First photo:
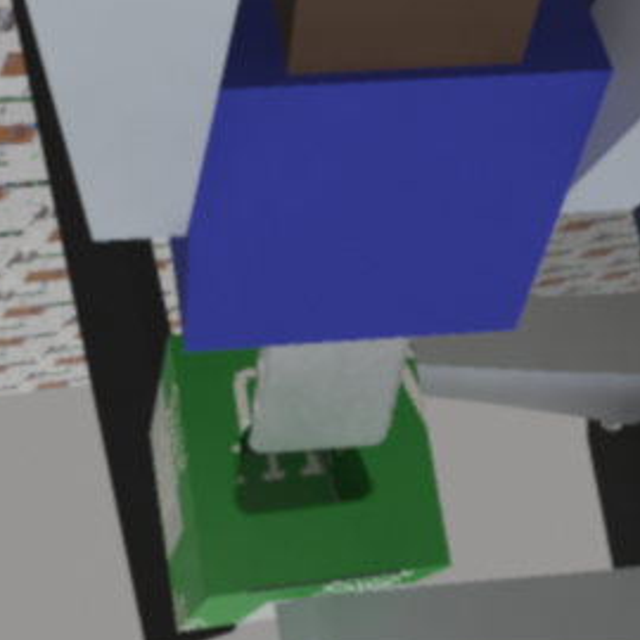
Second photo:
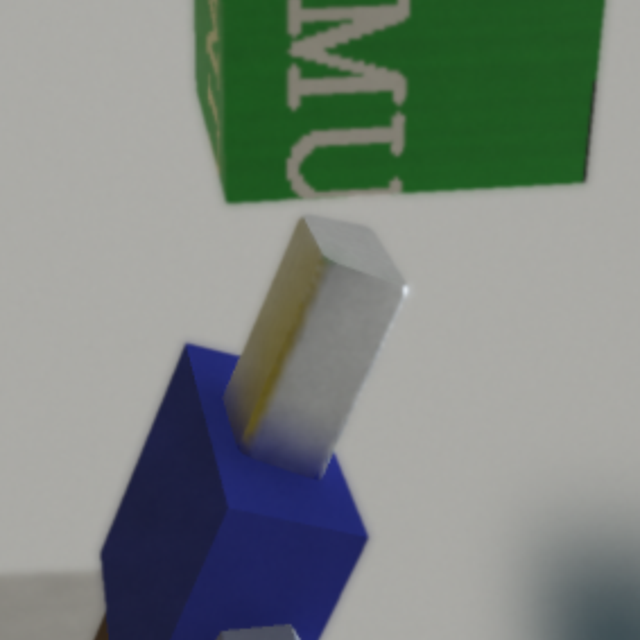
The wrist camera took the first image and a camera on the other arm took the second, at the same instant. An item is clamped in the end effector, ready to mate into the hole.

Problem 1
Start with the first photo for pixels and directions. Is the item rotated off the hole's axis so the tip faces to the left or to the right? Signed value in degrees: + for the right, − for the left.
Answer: +2

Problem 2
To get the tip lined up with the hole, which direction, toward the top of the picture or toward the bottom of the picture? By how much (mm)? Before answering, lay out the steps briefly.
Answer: Tip at [311, 415], hole at [300, 460]
Gap along the axis ≈ 11.0 mm
Pushed straight in, it lands at [295, 439]
Its miss has a component of 21.4 px toward the top of the picture
Scale that way ≈ 9.54 px/mm
Offset = 21.4 / 9.54 = 2.2 mm
Answer: down, 2.2 mm

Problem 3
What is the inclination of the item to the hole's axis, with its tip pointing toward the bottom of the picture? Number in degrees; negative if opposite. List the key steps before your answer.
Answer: Tip at [311, 415]
30 mm back along its center line: [354, 193]
If it were straight, that would be at [375, 324]
The difference has a component of 140.9 px toward the top of the picture
At about 12.74 px/mm, that's 140.9 / 12.74 = 11.1 mm
Its rear end leans asin(11.1 / 30) = 22° that way, so its tip points toward the bottom of the picture
Answer: +22
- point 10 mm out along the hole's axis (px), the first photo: [315, 440]
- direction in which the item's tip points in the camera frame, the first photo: [-0.03, 0.54, 0.84]
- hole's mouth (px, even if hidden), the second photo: [382, 128]
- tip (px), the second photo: [351, 245]
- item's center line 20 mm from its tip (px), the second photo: [269, 431]
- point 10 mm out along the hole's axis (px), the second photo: [378, 234]
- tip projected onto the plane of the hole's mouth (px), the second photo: [355, 129]
